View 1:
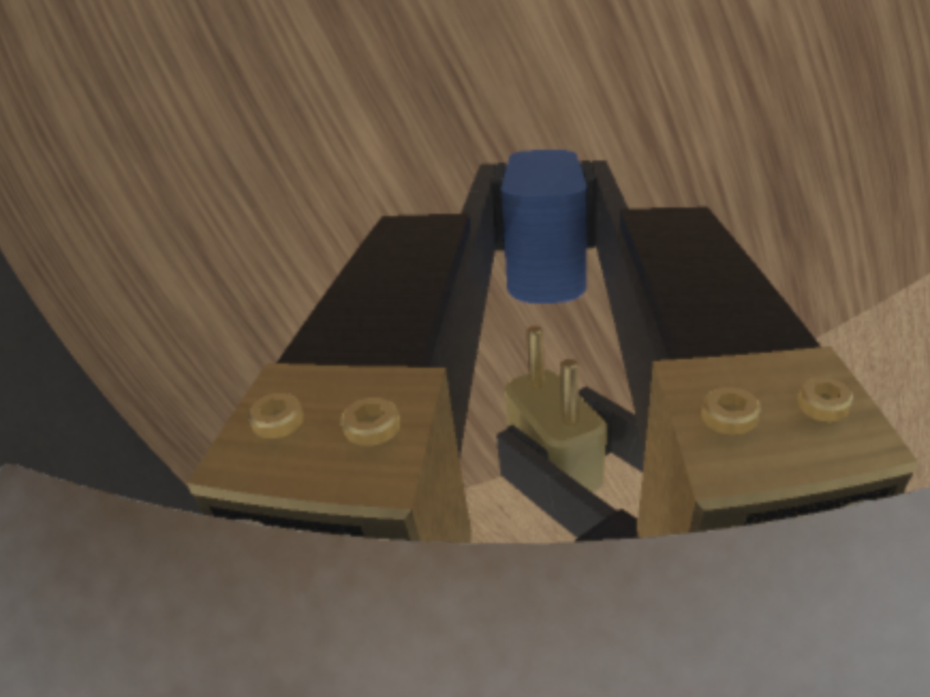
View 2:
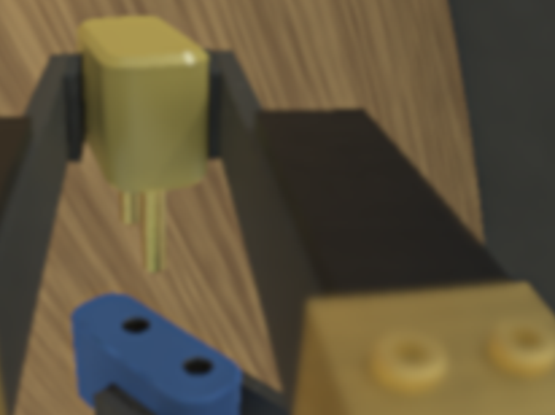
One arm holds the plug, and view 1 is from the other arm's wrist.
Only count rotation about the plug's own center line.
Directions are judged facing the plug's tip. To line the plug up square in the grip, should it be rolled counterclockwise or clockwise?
Counterclockwise
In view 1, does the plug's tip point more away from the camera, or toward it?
Toward
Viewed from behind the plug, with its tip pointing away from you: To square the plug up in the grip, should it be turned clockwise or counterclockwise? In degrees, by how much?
Clockwise, 14 degrees
